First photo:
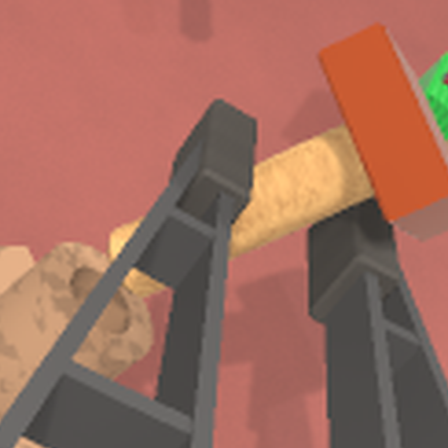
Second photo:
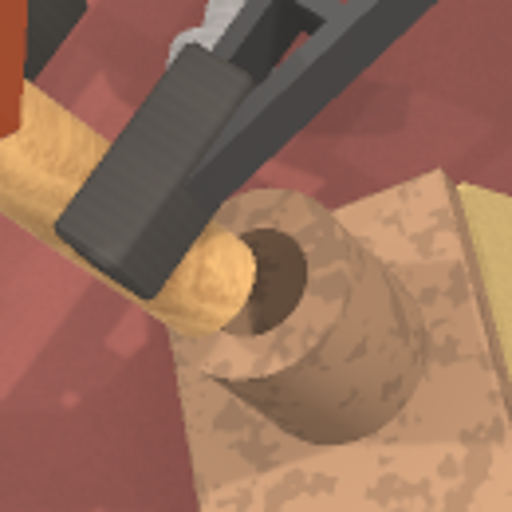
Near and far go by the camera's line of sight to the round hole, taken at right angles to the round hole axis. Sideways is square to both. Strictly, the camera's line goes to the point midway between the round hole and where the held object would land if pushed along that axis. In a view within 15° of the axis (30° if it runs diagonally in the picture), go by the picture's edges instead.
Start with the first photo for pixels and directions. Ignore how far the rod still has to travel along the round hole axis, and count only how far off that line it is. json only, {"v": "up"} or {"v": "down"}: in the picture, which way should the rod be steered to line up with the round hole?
{"v": "down"}
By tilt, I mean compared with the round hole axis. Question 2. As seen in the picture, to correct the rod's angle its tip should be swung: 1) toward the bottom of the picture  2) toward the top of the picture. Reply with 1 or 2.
1
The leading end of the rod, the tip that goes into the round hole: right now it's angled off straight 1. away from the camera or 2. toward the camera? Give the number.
2
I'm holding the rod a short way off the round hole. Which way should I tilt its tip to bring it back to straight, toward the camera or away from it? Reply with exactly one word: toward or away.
away
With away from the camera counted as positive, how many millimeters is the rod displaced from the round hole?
2.3 mm
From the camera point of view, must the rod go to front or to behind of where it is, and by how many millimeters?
To front, 2.3 mm
